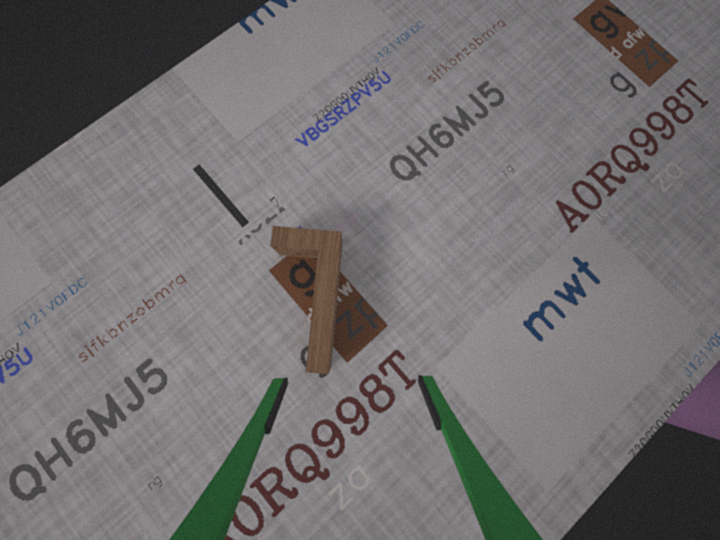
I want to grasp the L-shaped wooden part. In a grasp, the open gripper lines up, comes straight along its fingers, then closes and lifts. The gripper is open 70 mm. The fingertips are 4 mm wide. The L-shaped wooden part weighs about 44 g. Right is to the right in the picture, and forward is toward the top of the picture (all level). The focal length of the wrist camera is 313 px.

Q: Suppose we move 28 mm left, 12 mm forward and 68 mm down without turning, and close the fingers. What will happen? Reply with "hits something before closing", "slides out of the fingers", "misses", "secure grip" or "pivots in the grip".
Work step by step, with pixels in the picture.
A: Open fingertips: (269, 346) and (361, 345)
Their height above the table: 17 mm
Way in: clear.
The fingers overlap it by 18 mm from their tips.
Width at the pads: 16 mm
Once gripped, the pads press on it about 5° from head-on.
Weight: about 44 g
Center of mass: (318, 285)
The pads can hold that.
Answer: secure grip
